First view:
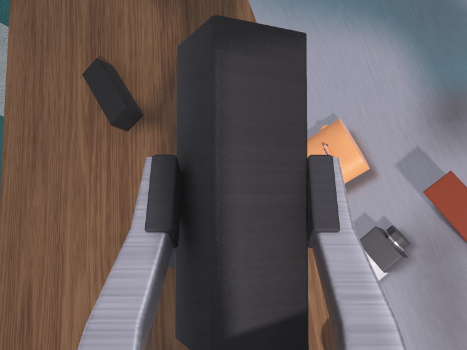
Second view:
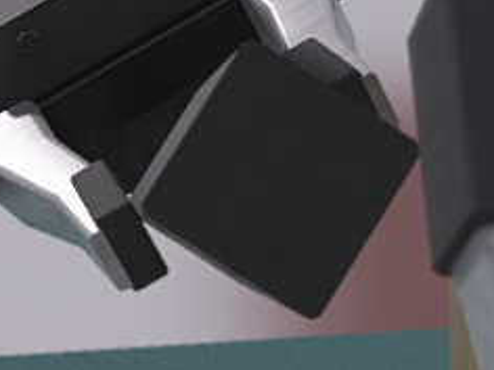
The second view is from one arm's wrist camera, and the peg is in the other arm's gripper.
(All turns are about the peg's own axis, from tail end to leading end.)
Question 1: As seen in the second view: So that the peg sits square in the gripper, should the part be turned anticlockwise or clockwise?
clockwise
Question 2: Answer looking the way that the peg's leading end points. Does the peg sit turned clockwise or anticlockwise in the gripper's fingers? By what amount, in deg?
clockwise, 27 degrees
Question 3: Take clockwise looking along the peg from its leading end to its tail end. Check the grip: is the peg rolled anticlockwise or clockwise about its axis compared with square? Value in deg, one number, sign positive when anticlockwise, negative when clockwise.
+27
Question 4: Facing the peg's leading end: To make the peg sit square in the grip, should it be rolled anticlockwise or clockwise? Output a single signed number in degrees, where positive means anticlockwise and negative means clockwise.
-27
